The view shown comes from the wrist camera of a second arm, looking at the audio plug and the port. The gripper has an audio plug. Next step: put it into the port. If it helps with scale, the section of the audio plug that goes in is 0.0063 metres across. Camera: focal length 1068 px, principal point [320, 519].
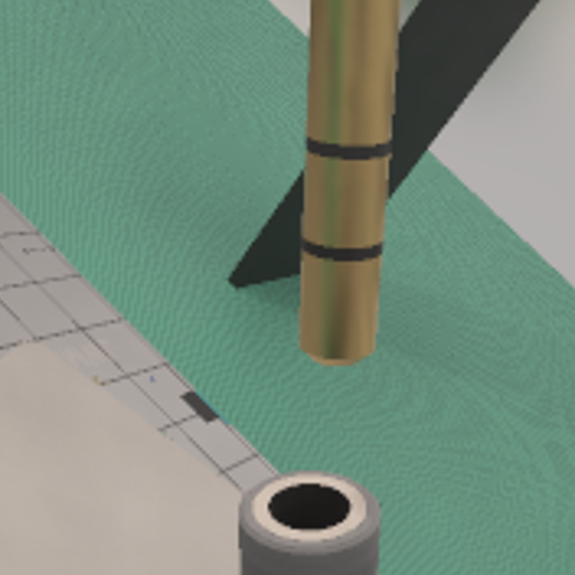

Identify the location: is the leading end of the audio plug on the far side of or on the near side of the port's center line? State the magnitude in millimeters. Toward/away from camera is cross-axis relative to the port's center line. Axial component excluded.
far side, 7.8 mm
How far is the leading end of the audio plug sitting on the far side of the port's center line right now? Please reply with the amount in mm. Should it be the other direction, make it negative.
7.8
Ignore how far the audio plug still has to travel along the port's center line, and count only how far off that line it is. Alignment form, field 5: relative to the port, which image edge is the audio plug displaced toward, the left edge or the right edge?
Right edge
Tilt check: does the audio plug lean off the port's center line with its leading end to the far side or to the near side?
near side
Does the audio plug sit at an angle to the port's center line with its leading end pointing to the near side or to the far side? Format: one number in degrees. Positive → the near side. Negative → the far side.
4
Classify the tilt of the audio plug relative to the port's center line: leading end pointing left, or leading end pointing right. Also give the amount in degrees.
left, 2 deg
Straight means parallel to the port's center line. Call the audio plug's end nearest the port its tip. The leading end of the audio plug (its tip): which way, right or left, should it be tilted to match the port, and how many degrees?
Right, 2°
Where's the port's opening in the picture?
[309, 506]
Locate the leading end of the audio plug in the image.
[336, 355]
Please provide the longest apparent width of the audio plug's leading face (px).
53 px
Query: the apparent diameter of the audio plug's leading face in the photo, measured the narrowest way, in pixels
21 px
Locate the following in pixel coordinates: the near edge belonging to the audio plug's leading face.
[336, 366]
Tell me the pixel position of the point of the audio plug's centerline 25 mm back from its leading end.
[354, 25]
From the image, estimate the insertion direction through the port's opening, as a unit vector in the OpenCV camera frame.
[-0.01, 0.81, 0.58]
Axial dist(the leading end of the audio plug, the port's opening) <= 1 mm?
no
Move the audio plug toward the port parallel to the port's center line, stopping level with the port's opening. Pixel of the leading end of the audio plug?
[334, 456]
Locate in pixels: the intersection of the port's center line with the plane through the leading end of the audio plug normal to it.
[310, 401]
